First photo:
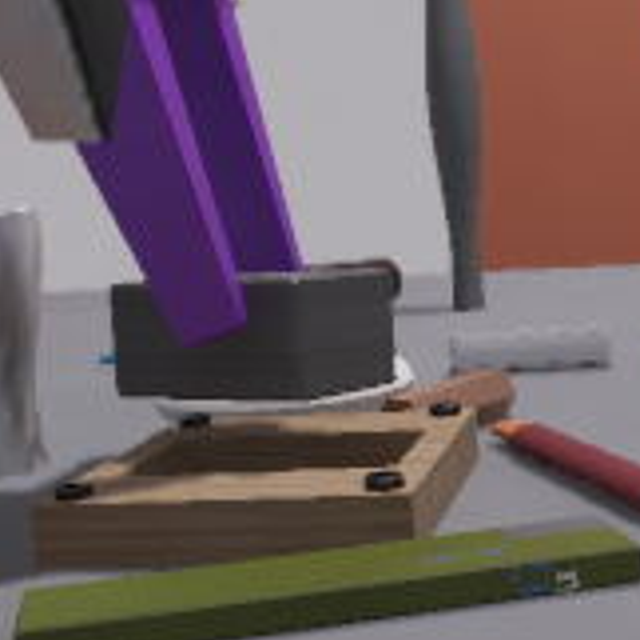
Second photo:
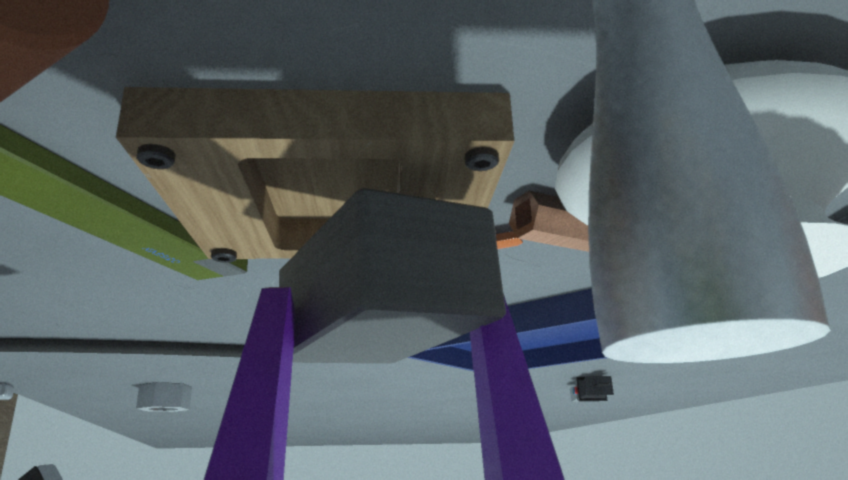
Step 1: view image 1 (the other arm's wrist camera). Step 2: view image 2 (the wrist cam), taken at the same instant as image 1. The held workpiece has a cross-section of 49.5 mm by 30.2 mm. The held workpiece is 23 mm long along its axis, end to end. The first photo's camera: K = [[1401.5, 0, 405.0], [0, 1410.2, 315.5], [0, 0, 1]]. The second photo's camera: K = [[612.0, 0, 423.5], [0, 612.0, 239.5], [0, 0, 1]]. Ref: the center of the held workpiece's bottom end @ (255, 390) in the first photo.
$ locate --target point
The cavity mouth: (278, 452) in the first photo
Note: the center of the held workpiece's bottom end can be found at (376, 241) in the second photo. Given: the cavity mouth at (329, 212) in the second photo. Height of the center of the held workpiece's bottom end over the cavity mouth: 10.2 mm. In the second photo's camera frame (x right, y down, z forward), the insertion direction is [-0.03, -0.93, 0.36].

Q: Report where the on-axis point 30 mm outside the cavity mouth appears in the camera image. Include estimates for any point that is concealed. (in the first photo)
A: (263, 294)

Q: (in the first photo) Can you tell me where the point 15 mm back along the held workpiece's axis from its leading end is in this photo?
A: (250, 314)

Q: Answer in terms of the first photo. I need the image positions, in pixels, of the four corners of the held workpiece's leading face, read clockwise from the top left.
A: (118, 397), (218, 379), (395, 383), (300, 403)

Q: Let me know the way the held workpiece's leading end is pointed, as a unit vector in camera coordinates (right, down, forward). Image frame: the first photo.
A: [0.06, 1.00, 0.06]

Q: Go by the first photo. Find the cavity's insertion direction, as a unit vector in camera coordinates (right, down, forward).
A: [0.08, 0.99, 0.11]

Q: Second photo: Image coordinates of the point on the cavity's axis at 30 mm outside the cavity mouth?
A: (325, 337)

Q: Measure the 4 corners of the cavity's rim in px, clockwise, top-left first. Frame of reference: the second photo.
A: (234, 157), (402, 158), (395, 250), (276, 250)

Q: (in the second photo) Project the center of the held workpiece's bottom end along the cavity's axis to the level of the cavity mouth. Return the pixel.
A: (376, 199)

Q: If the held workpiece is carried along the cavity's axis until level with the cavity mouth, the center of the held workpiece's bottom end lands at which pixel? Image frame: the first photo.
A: (260, 441)

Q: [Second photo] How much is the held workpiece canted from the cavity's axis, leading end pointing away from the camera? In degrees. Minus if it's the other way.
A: -0.3

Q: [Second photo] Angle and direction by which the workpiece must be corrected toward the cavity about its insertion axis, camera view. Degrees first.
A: 25.2° counterclockwise

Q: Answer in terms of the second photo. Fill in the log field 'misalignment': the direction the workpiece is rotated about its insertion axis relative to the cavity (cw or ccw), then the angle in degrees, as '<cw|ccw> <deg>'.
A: cw 25.2

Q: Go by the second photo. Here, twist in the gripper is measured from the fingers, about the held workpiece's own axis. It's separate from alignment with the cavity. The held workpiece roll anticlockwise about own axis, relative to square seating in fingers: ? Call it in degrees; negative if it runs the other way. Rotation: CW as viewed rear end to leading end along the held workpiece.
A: -25.2

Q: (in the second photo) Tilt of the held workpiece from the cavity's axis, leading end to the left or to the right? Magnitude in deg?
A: 3.0 degrees left

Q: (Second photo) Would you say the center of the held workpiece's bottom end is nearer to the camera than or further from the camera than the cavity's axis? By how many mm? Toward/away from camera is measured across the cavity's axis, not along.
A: 7 mm nearer

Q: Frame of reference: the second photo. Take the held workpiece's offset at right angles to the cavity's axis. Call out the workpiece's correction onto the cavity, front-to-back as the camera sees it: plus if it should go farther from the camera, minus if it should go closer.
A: +7 mm
